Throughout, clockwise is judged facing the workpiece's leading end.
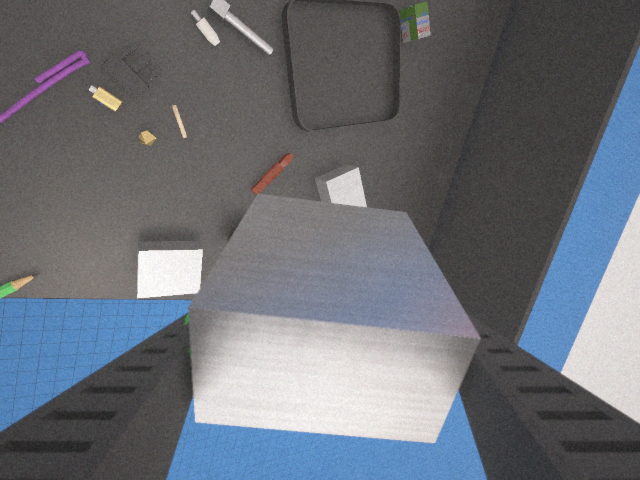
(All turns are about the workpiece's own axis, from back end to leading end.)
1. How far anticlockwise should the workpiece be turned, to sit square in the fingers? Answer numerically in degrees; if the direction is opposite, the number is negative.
-7
